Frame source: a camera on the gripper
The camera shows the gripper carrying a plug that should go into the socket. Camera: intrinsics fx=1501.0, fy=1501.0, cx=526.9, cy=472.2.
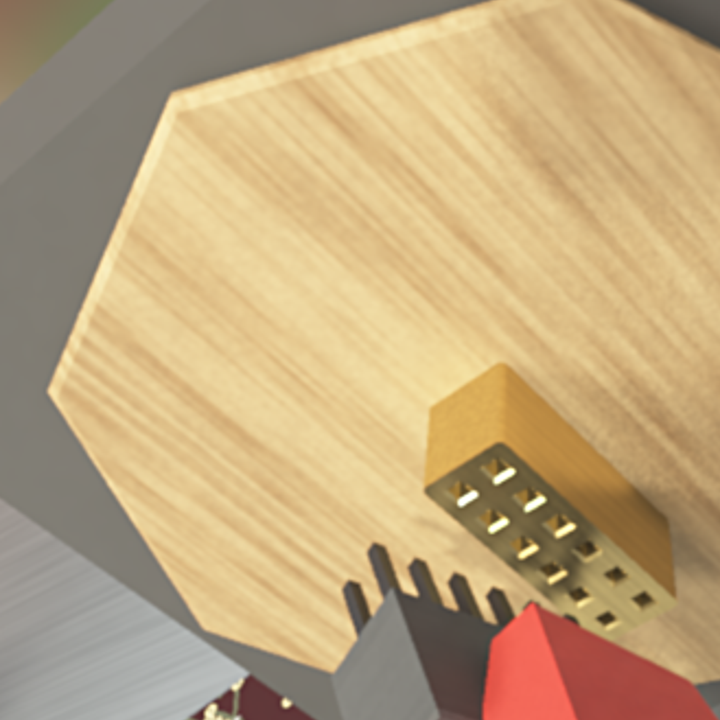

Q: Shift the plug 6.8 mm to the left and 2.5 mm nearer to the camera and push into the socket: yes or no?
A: No. That move goes the wrong way. Swing the plug's back end 17 degrees to the left and 8 degrees further from the camera, pivoting on its leading end. Twist it 15 degrees clockwise, as seen from its back end. Shift the plug 6.8 mm to the right and 2.5 mm nearer to the camera. Then slide it straight in.
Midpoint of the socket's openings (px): (554, 549)
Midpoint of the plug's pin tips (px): (462, 603)
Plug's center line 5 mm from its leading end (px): (480, 645)
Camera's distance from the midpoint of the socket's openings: 11.3 cm
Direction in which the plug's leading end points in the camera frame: [-0.29, -0.53, 0.79]
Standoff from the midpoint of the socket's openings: 3.3 mm
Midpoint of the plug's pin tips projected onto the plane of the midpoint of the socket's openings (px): (464, 571)
